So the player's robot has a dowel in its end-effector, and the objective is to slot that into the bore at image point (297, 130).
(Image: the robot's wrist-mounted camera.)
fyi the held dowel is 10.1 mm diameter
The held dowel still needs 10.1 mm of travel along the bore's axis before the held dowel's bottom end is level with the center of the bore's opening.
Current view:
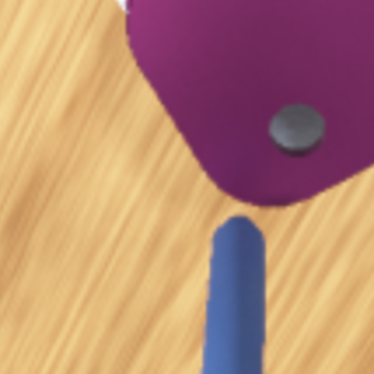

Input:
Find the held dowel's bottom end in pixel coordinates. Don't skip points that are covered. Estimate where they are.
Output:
(239, 226)
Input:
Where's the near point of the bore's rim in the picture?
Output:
(296, 103)
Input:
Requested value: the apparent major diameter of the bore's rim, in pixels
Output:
56 px
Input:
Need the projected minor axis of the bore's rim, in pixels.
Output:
53 px
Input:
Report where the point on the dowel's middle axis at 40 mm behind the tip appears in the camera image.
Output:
(234, 346)
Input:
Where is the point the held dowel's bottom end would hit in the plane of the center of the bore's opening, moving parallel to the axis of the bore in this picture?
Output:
(239, 209)
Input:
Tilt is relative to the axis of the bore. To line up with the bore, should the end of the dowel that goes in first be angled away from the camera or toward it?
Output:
away
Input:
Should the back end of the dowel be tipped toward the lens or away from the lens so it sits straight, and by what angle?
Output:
Toward the lens, 9°
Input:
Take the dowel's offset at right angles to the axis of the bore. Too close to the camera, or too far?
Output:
Too far.
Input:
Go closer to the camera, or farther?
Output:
Closer.
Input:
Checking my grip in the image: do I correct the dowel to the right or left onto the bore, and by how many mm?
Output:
Right, 12.5 mm
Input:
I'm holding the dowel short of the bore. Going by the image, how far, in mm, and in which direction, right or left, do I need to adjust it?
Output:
12.5 mm, right
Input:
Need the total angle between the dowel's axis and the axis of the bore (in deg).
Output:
9°
